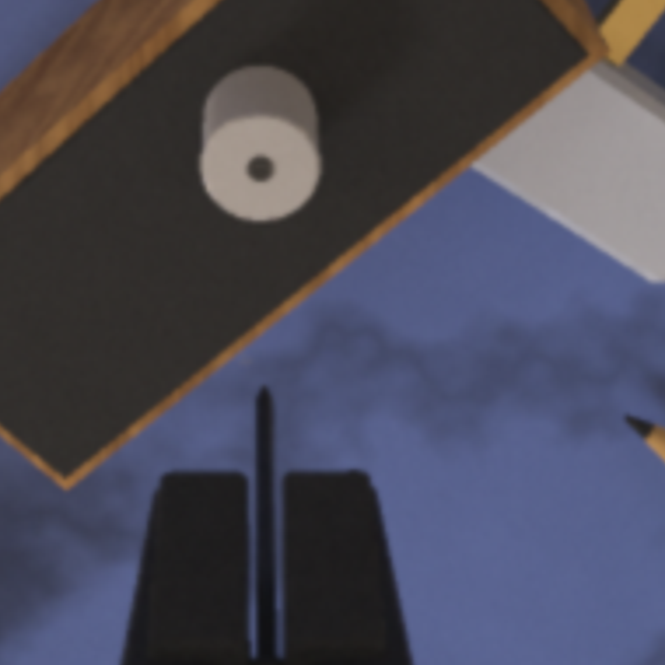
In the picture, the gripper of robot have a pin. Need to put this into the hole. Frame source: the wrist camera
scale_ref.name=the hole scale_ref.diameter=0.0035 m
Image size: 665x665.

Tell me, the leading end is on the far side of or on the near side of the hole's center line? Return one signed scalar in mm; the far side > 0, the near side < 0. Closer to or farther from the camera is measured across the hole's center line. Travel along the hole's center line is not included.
-1

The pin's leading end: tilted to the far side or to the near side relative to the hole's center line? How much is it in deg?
0°

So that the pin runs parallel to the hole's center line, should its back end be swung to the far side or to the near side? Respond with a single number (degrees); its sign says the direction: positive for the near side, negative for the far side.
0
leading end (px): [264, 385]
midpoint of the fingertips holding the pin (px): [265, 563]
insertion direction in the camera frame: [0.01, -0.51, 0.86]
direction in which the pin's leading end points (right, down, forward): [0.01, -0.51, 0.86]
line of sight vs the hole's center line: 26°
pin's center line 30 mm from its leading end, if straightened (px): [266, 581]
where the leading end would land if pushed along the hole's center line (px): [261, 164]
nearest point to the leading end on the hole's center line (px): [264, 391]
